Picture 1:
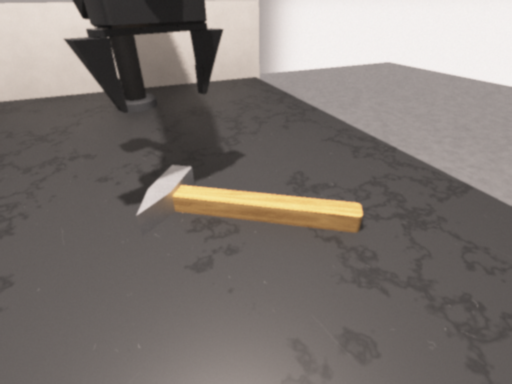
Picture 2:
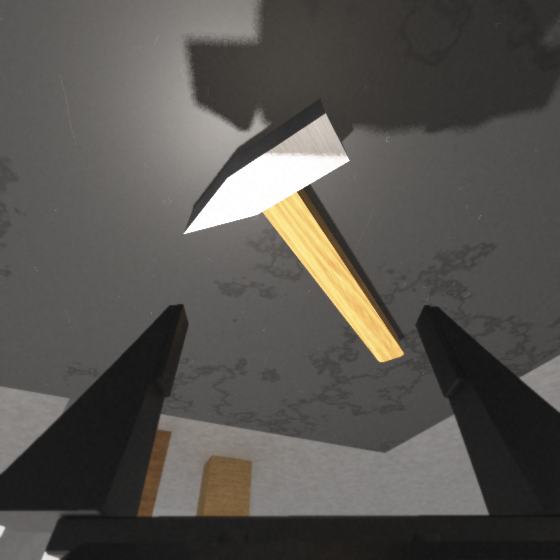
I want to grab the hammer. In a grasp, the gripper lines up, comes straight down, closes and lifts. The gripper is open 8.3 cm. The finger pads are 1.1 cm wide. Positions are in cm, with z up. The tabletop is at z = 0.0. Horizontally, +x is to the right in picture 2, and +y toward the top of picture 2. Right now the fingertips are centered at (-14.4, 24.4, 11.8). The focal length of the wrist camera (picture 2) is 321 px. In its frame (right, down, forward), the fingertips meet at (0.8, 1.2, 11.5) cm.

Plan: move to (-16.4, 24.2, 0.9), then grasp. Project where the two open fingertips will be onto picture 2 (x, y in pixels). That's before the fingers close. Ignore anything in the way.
(192, 180) and (328, 181)

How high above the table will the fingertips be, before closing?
0.9 cm

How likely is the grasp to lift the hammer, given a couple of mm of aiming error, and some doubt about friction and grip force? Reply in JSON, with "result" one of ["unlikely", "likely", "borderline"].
{"result": "borderline"}

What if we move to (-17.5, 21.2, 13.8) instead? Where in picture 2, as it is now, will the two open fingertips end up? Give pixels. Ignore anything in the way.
(108, 411) and (329, 411)

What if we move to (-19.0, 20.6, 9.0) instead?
(121, 321) and (288, 322)
